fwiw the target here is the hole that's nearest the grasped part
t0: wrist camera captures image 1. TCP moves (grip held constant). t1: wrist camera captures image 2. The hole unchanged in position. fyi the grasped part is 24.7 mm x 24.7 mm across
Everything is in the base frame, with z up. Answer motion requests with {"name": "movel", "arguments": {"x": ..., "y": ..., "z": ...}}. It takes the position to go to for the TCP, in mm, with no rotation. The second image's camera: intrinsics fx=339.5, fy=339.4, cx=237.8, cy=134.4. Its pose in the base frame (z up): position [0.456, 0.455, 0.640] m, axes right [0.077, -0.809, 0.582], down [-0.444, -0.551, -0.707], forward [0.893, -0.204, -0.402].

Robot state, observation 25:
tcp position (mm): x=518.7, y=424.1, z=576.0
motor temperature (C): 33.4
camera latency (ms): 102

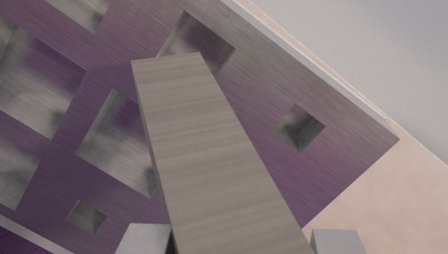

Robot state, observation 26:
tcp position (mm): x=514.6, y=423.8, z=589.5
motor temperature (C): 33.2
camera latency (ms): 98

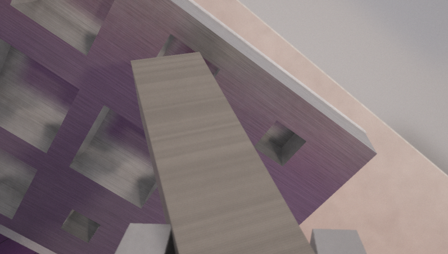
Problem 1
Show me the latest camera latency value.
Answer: 98 ms

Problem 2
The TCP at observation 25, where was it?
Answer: x=518.7, y=424.1, z=576.0

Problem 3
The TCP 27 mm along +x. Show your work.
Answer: Now at x=514.6, y=423.8, z=589.5
Move by x=27.0, y=0.0, z=0.0
x: 514.6 + 27.0 = 541.6
y: 423.8 + 0.0 = 423.8
z: 589.5 + 0.0 = 589.5
=> {"name": "movel", "arguments": {"x": 541.6, "y": 423.8, "z": 589.5}}
